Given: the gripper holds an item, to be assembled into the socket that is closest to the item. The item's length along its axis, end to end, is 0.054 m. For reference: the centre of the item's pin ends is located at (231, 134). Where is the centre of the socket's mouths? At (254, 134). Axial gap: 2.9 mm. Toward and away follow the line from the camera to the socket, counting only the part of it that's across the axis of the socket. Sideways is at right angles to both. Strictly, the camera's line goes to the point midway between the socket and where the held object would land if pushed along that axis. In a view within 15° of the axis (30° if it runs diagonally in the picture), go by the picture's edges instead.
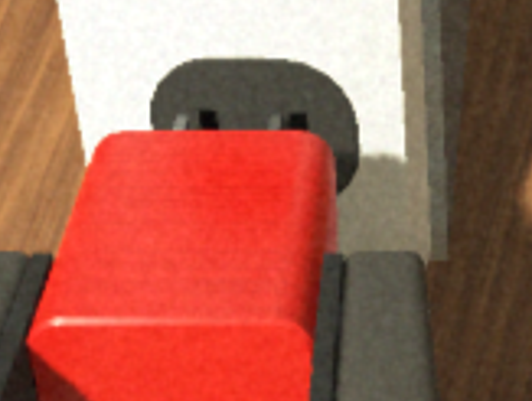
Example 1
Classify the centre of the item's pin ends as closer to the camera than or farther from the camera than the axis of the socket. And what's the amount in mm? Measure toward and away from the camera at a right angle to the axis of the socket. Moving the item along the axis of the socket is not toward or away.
0.1 mm closer

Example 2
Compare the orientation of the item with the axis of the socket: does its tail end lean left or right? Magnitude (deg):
7 degrees right

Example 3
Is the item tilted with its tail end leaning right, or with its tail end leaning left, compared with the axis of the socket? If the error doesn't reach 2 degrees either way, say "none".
Right
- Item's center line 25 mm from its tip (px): (208, 239)
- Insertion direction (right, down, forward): [0.12, -0.54, 0.84]
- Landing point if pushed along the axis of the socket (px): (236, 125)
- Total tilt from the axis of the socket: 7 degrees
